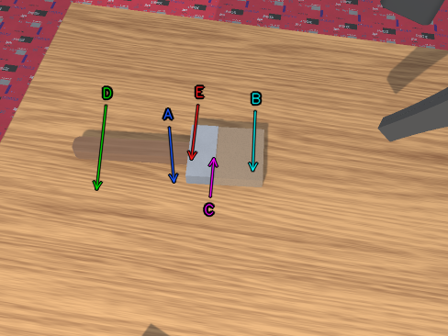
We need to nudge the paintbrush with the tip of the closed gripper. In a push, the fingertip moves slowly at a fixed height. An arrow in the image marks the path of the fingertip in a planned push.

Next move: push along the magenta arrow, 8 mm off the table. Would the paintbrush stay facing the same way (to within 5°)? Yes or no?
No
